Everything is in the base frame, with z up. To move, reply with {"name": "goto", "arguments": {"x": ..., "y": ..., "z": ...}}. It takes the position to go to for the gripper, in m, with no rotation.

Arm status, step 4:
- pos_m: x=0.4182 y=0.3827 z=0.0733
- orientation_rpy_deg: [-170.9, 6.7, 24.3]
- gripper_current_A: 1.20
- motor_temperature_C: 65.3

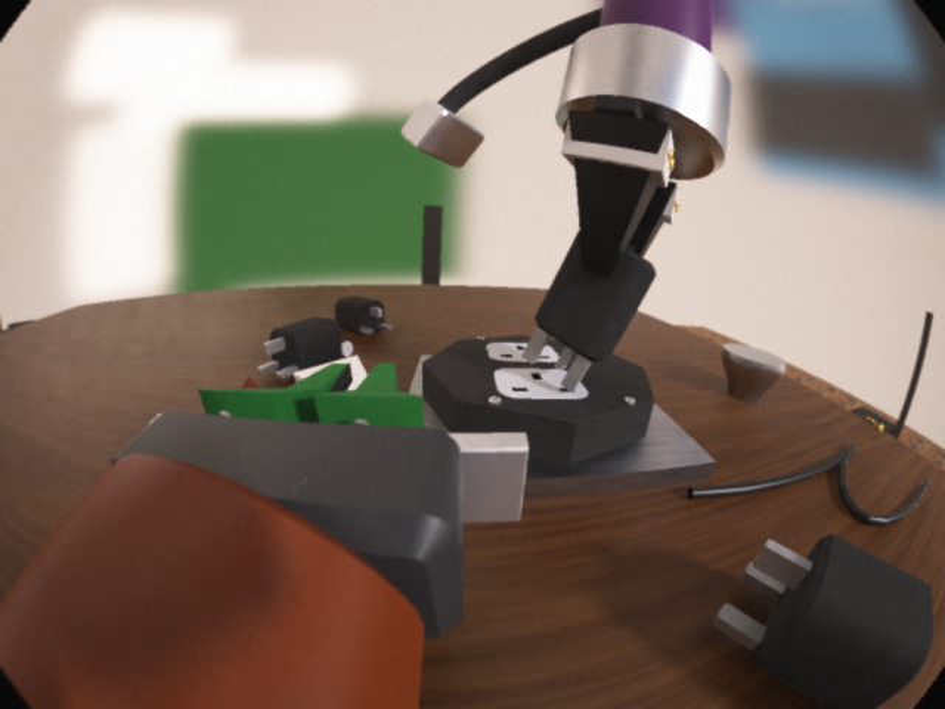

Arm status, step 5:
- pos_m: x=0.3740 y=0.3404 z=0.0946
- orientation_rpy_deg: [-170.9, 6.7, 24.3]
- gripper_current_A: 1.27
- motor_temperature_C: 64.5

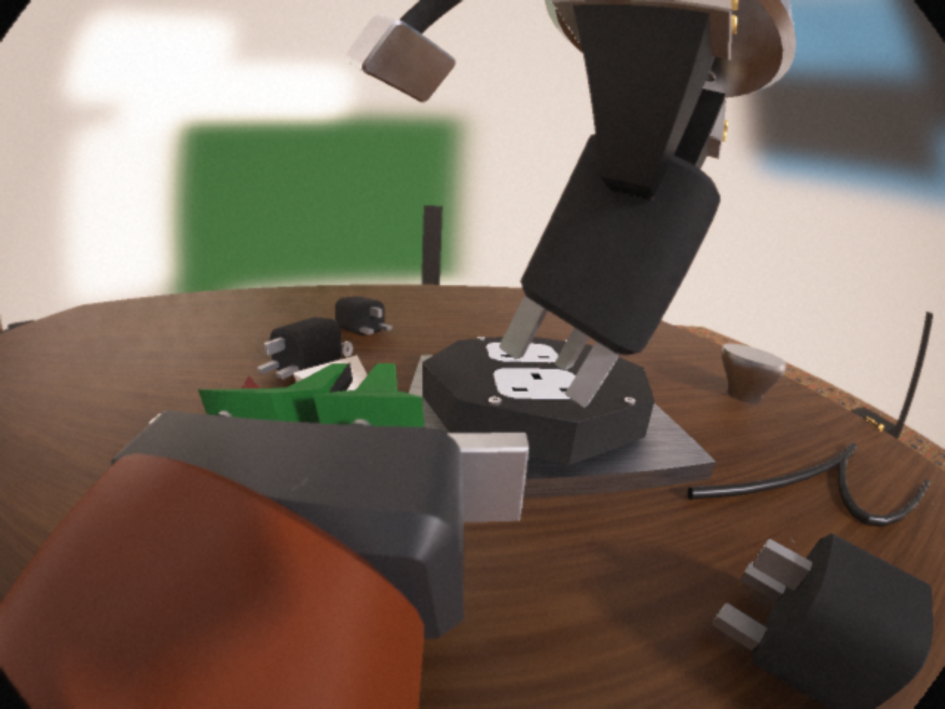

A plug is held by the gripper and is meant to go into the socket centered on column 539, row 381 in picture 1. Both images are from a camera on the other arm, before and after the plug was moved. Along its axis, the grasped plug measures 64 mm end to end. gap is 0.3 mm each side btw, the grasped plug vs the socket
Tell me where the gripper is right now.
x=0.3740 y=0.3404 z=0.0946
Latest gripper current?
1.27 A
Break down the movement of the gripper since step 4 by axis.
x=-0.0442 y=-0.0423 z=0.0213
